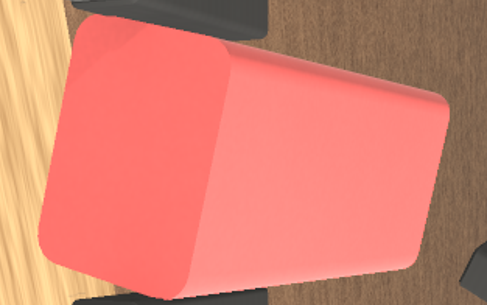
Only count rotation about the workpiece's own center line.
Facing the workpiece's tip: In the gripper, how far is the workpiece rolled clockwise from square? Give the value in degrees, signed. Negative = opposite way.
-14
